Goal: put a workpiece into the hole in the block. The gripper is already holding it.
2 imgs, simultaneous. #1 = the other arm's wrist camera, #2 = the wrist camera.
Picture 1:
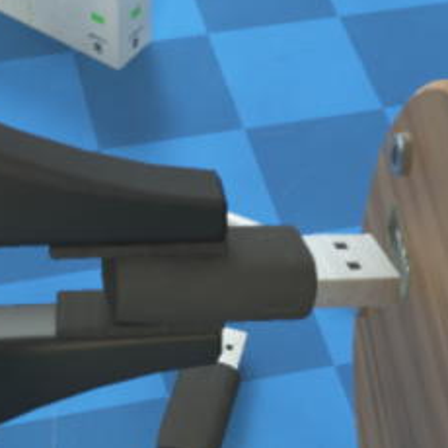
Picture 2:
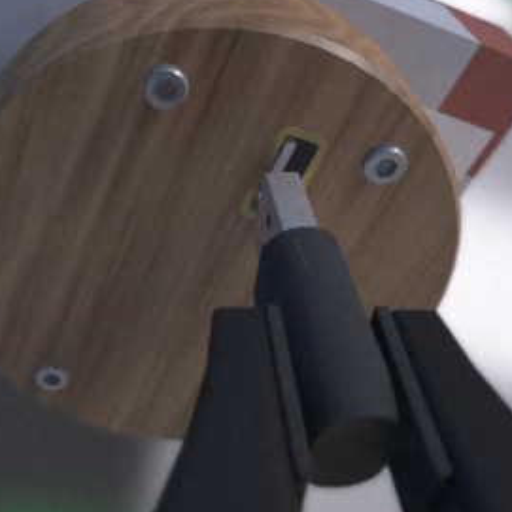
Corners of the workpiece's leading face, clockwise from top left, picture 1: (371, 233), (403, 277), (395, 306), (364, 261)
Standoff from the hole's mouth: 2.7 mm
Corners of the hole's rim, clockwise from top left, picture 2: (287, 133), (320, 145), (278, 219), (247, 209)
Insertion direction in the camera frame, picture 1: [1.00, -0.05, 0.06]

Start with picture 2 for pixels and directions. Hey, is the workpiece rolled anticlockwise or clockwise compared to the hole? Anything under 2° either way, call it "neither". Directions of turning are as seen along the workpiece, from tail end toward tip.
Anticlockwise

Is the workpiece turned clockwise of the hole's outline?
No.
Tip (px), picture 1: (383, 269)
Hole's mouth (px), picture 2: (282, 178)

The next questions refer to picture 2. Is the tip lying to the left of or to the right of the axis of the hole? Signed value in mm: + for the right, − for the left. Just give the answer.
-1.9

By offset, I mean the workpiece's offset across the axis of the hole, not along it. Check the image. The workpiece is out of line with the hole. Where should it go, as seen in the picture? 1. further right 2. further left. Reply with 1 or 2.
1
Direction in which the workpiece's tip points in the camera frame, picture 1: [0.97, -0.06, 0.22]
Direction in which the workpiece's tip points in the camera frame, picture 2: [-0.08, -0.72, 0.69]
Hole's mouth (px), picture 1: (398, 251)
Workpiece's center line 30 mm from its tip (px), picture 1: (168, 274)
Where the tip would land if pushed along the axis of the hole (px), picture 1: (402, 268)
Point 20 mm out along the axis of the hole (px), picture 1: (254, 256)

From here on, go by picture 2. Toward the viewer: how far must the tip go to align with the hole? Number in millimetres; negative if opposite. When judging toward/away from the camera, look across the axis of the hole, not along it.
2.4

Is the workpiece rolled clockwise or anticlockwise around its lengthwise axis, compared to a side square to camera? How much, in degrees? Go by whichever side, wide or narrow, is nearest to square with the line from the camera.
Clockwise, 21°
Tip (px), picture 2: (274, 207)

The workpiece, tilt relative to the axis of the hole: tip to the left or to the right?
Left

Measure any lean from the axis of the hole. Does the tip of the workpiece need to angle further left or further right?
Further right

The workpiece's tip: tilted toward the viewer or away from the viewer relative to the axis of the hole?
Toward
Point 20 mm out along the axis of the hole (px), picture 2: (306, 268)
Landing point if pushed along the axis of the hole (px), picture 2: (272, 196)
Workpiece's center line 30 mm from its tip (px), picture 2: (331, 389)
